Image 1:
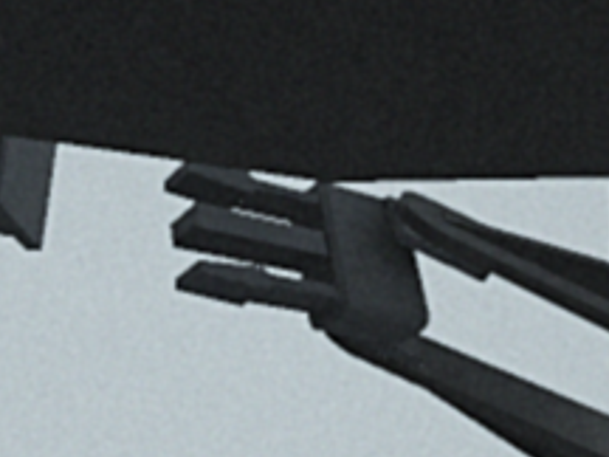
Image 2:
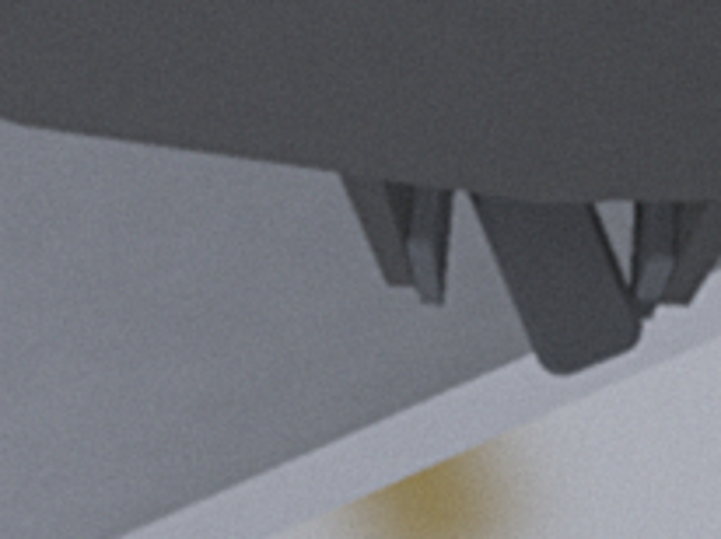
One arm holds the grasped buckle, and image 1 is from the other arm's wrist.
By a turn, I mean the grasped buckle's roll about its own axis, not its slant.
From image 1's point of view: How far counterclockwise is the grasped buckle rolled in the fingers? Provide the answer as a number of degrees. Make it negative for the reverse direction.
-27

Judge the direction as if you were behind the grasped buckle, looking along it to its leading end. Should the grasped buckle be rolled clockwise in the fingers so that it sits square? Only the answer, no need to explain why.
Yes

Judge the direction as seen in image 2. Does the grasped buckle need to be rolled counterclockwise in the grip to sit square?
No
